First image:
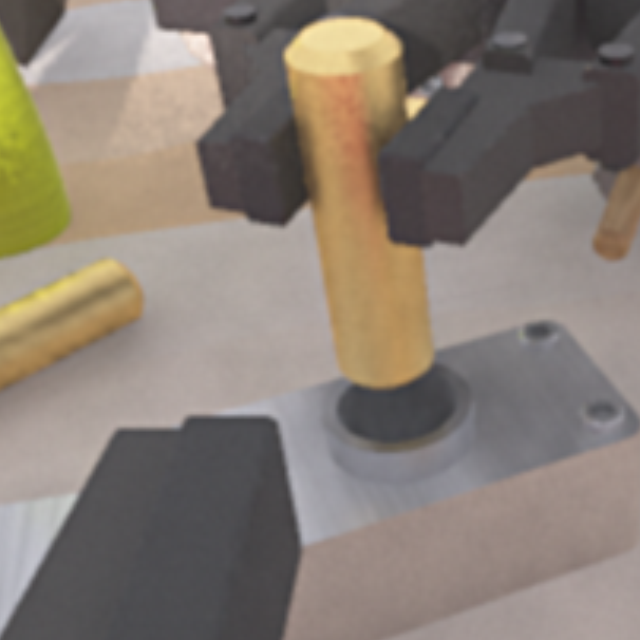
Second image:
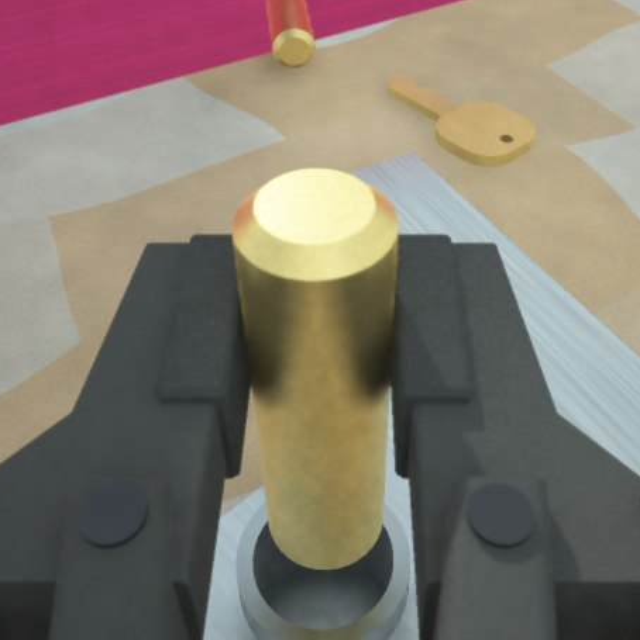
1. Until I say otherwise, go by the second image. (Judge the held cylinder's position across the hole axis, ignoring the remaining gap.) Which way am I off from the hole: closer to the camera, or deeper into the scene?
Deeper into the scene.

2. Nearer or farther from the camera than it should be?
farther

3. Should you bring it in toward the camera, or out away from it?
In toward the camera
